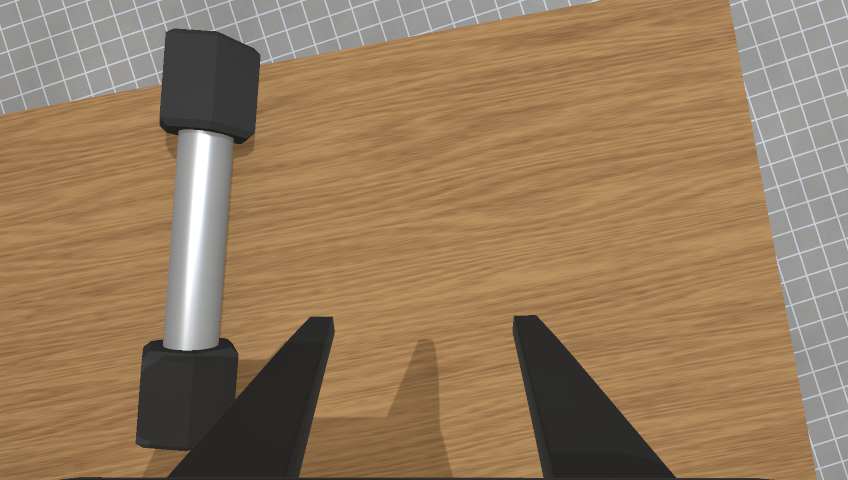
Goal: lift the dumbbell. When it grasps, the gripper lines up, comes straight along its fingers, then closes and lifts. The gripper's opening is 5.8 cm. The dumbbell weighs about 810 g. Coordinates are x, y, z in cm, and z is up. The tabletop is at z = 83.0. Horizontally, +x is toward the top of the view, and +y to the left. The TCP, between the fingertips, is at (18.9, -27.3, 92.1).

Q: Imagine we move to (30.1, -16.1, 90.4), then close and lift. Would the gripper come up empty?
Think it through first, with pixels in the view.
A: Open fingertips: (38, 7) and (195, 4)
Their height above the table: 7.4 cm
Way in: clear.
Between the pads: nothing. They close 8.0 cm to the side of it.
Answer: Yes

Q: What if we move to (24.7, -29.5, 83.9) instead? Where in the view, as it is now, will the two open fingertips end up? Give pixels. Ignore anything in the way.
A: (412, 178) and (529, 176)

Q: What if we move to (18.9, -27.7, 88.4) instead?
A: (362, 307) and (506, 306)

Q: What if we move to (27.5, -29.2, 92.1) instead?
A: (391, 57) and (571, 54)

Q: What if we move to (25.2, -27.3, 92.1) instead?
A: (333, 130) and (513, 127)
